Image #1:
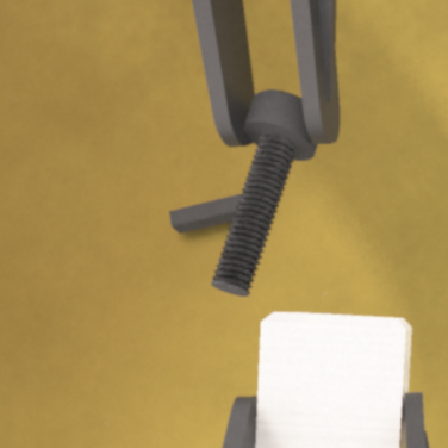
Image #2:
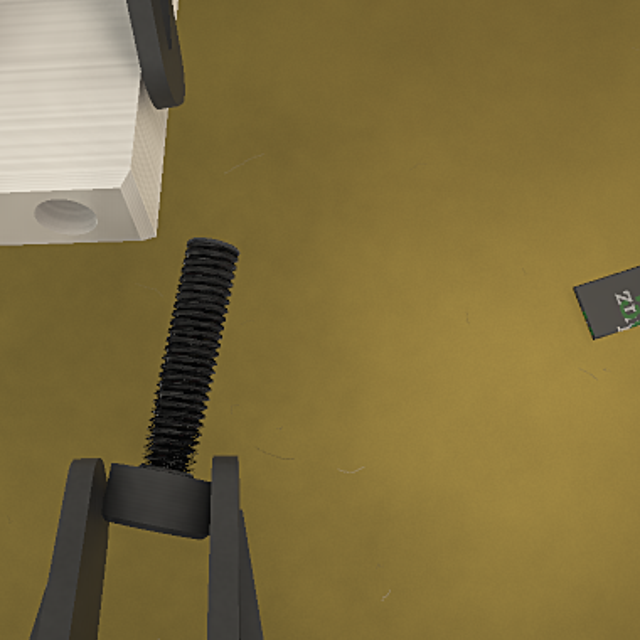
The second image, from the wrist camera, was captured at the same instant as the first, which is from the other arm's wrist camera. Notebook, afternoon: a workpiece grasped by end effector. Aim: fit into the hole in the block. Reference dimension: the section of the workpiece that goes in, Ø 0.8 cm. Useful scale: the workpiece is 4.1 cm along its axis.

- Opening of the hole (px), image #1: [332, 314]
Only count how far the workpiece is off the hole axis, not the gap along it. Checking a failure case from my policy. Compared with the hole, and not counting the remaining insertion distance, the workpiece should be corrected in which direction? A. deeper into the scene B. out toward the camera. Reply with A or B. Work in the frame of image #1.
B
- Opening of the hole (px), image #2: [66, 217]
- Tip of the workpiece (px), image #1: [229, 290]
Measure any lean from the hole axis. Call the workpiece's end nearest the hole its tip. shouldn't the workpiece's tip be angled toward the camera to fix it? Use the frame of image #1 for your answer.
no
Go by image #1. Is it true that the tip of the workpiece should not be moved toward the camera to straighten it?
Yes
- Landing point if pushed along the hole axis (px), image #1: [228, 308]
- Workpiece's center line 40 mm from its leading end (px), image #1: [289, 112]
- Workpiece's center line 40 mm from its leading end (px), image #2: [155, 523]
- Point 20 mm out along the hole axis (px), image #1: [337, 210]
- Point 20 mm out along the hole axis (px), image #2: [48, 341]
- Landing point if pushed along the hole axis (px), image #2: [215, 224]
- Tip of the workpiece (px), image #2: [213, 246]
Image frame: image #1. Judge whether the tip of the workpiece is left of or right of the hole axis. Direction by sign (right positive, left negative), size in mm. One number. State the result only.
-20
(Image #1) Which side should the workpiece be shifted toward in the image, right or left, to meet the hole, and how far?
Right, 20 mm
